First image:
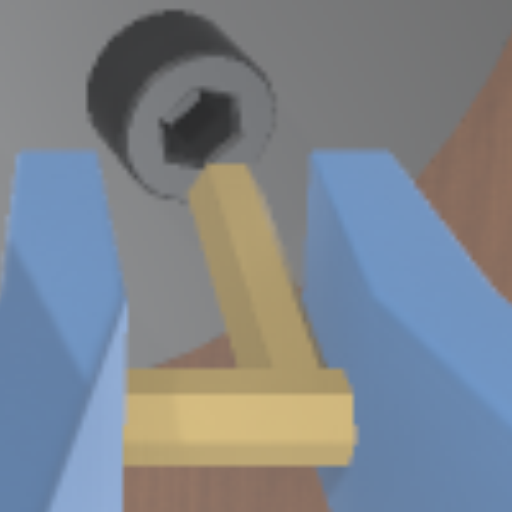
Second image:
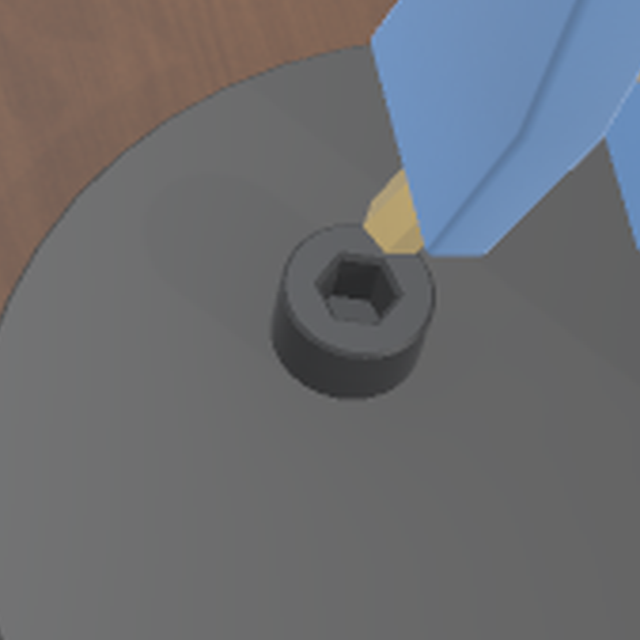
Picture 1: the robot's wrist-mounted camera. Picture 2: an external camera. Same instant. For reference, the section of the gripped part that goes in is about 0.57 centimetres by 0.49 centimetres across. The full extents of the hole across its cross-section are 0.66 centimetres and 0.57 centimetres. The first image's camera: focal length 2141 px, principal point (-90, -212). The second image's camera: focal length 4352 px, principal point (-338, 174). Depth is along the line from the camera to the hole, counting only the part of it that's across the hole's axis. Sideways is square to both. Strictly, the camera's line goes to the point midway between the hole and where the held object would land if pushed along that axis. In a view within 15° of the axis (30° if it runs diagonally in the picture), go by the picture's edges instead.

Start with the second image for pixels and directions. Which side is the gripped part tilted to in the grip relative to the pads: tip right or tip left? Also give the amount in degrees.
Unclear from this view: probably between 12 deg left and 17 deg right. A closer look or another angle would help.
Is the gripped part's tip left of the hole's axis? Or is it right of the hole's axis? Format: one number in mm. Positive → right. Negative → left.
1.2
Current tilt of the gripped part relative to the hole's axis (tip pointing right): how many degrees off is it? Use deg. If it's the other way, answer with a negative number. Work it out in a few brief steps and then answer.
Tip at (391, 228)
10 mm back along its center line: (446, 173)
If it were straight, that would be at (409, 167)
The difference has a component of 36.7 px right
At about 12.46 px/mm, that's 36.7 / 12.46 = 2.9 mm
Its tail end leans asin(2.9 / 10) = 17° that way, so its tip points left
=> -17
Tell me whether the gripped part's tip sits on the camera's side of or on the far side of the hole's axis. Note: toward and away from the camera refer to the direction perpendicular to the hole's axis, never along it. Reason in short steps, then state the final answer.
The second image: tip at (391, 228), hole at (359, 288)
The first image: tip at (224, 192), hole at (201, 128)
Let g be the gap along the axis, d the offset away from the second image's camera, and s the offset to the right in the second image
s ≈ 1.2 mm
In the second image it looks 5.5 mm out along the axis: 0.51 g + 0.86 d = 5.5
In the first image it looks -1.9 mm across the axis (right is positive): -0.93 d - 0.37 s = -1.9
Solving: g = 8.1 mm, d = 1.6 mm
=> far side
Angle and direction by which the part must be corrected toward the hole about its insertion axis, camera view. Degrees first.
19° clockwise
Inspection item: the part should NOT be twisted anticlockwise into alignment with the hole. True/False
True
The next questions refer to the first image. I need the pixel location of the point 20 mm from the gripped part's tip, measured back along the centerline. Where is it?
(268, 323)
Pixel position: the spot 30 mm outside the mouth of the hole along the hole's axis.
(391, 338)
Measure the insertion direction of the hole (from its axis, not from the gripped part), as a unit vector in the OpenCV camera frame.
[-0.29, -0.31, 0.90]
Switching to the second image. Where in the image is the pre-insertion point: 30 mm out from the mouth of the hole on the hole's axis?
(412, 102)
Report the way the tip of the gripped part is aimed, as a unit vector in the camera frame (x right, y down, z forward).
[-0.31, 0.46, 0.83]
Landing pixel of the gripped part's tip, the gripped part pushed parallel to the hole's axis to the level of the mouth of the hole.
(377, 277)
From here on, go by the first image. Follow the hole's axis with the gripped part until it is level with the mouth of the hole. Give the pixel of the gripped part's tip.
(179, 140)
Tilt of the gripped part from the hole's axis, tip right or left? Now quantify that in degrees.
10 deg right
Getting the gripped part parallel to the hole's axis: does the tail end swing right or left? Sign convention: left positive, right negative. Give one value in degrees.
-10
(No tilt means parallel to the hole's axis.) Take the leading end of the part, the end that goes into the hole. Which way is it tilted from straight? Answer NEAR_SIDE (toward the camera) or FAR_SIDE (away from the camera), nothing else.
FAR_SIDE
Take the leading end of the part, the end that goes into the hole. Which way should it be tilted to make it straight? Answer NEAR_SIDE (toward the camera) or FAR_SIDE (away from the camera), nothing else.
NEAR_SIDE
